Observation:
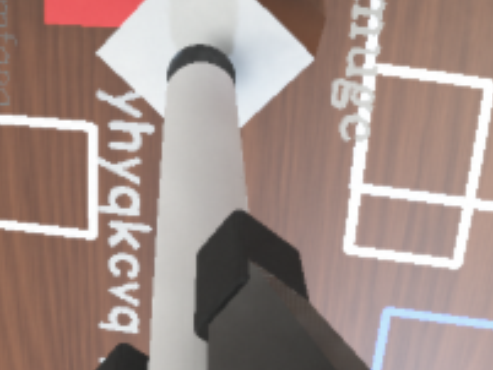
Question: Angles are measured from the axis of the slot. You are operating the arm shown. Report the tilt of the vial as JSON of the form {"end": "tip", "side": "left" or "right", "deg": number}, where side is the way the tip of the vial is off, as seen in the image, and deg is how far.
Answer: {"end": "tip", "side": "left", "deg": 11}

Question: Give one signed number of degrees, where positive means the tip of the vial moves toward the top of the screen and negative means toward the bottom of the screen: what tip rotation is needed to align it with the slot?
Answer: -8

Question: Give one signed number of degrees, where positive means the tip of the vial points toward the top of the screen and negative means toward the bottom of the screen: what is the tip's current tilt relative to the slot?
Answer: 8

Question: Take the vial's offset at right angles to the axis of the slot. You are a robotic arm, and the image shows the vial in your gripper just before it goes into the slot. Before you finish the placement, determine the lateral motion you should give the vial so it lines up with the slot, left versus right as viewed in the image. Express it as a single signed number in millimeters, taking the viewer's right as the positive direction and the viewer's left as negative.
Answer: -2 mm

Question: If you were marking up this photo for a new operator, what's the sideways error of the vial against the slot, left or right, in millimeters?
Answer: Right, 2 mm

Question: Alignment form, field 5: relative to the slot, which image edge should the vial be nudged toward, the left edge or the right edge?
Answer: Left edge
